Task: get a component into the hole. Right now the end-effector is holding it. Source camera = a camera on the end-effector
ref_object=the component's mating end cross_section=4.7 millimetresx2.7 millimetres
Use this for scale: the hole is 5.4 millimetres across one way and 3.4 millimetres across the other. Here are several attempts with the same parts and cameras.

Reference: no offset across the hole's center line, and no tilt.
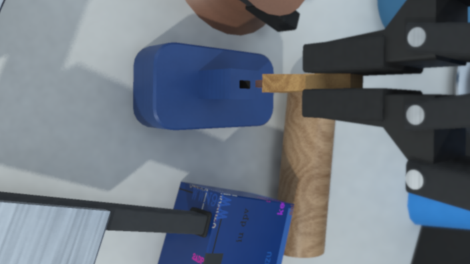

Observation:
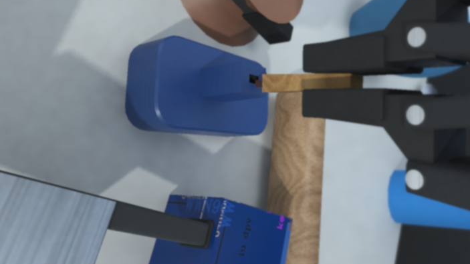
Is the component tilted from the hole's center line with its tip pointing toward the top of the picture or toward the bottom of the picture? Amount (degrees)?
Up, 4 deg
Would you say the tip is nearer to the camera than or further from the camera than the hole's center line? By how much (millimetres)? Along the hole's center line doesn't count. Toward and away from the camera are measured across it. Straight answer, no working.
Further, 0.4 mm
